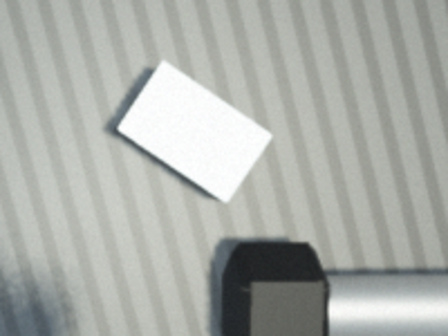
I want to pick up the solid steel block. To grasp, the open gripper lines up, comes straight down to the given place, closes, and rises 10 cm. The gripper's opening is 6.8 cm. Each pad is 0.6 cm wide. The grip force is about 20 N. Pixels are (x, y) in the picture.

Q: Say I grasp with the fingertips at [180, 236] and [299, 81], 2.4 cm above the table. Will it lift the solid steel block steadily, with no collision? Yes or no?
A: Yes
